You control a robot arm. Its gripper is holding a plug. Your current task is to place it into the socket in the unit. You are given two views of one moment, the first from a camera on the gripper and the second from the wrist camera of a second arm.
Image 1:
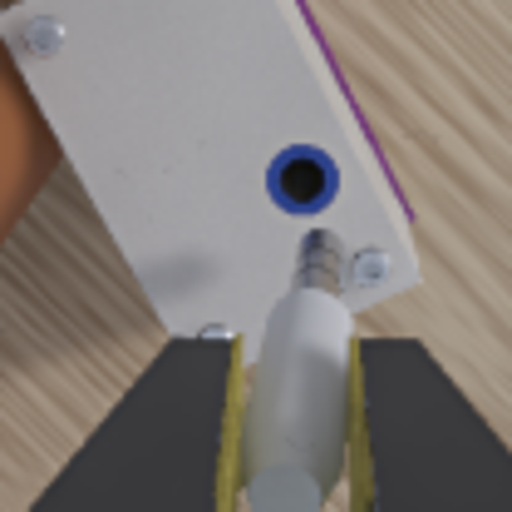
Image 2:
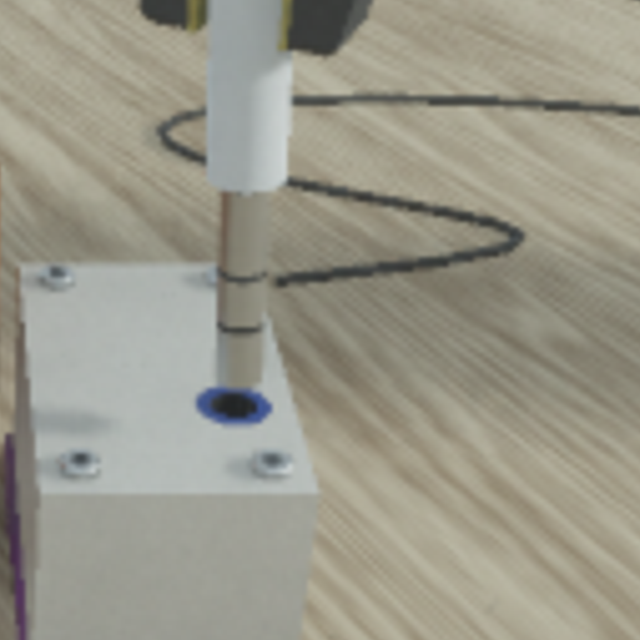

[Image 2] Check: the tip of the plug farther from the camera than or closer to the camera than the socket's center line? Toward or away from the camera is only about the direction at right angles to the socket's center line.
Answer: Closer
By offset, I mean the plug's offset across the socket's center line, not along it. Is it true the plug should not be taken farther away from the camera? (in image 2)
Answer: No
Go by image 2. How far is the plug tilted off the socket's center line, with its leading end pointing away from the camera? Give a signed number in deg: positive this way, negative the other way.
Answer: -1
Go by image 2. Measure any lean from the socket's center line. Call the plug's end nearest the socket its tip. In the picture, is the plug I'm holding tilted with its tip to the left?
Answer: No
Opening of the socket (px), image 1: (302, 180)
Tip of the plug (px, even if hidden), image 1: (321, 248)
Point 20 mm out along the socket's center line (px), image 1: (302, 222)
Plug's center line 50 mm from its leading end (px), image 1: (298, 402)
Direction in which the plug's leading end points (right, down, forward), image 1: [0.03, -0.18, 0.98]
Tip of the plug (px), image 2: (238, 383)
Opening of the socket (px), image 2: (233, 405)
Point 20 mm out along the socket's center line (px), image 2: (246, 278)
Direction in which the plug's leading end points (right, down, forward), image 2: [0.05, 0.85, 0.53]
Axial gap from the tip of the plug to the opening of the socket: 8.3 mm
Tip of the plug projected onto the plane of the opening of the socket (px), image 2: (233, 435)
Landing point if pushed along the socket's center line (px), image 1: (320, 229)
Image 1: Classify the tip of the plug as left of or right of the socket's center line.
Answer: Right
